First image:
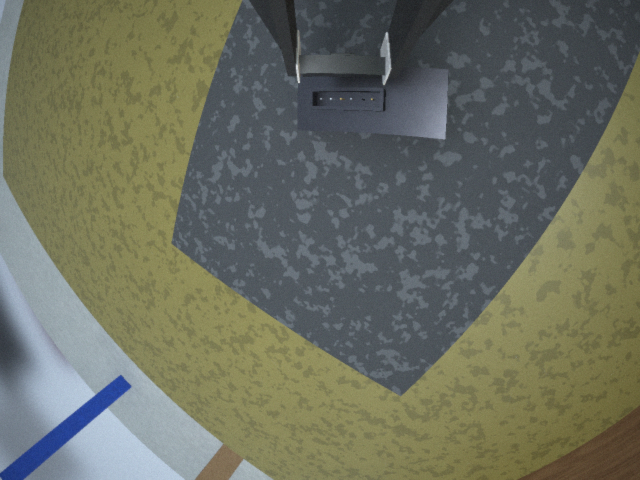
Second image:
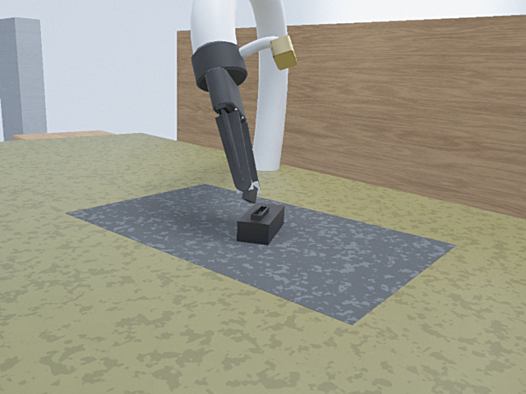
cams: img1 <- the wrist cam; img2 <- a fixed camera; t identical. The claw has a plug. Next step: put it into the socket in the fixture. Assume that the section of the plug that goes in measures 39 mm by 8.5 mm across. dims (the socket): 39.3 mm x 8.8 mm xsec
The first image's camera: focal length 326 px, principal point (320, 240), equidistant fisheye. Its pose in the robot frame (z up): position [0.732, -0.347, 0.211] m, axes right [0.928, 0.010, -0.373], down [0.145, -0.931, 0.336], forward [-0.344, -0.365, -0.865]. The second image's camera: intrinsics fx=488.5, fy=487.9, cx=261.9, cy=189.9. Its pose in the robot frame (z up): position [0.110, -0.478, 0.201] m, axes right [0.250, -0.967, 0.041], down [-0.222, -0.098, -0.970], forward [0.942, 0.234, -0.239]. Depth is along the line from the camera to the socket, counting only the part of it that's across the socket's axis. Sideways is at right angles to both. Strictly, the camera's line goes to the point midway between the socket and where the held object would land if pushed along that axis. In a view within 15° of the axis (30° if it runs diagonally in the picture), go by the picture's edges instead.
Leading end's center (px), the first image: (340, 69)
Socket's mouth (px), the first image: (344, 98)
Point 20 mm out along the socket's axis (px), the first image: (332, 96)
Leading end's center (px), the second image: (248, 201)
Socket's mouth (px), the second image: (260, 210)
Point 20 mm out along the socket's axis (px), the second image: (261, 194)
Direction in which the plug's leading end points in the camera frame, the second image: [-0.16, 0.98, -0.12]
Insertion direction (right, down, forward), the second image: [-0.04, 0.97, 0.24]
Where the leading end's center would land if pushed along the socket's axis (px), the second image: (248, 208)
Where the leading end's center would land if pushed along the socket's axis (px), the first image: (345, 71)

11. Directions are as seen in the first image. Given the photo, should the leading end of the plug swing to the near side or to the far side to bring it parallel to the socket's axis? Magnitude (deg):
21° to the near side

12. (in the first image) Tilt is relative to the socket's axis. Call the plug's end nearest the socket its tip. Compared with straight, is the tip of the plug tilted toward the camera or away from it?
The tip is tilted 21° away from the camera.

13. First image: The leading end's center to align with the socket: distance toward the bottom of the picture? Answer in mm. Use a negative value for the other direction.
15

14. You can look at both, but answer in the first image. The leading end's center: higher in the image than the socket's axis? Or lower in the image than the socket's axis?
Higher

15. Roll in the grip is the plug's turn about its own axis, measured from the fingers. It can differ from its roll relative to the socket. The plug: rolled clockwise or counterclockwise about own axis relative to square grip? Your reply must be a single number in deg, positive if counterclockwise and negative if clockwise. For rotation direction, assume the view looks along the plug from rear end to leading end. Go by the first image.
0
